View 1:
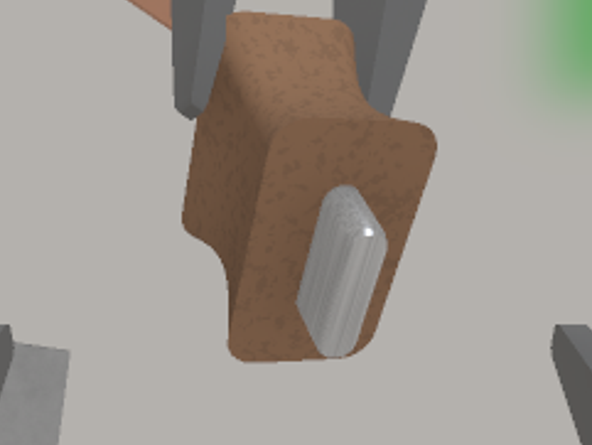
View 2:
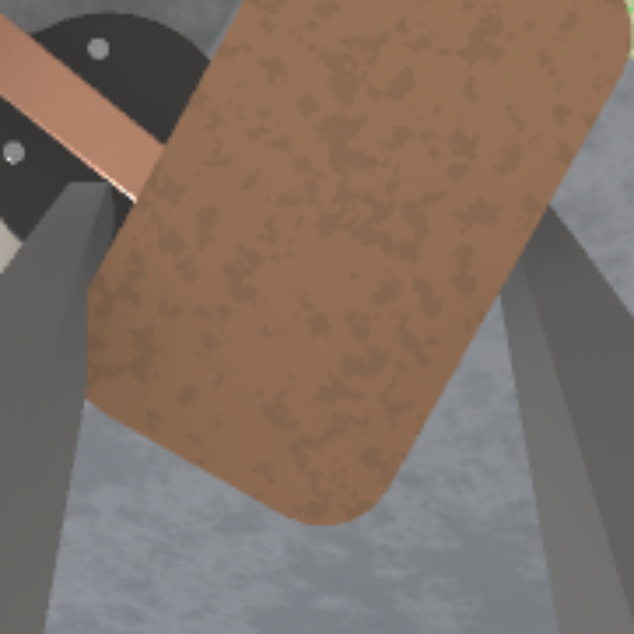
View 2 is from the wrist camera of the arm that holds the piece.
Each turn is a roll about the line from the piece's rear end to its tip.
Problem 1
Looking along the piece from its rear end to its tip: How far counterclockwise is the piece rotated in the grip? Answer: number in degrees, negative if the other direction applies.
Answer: -29

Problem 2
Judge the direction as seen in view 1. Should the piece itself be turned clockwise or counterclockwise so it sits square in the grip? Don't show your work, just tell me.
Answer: clockwise

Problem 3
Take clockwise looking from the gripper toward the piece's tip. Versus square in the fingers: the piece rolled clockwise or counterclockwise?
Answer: clockwise
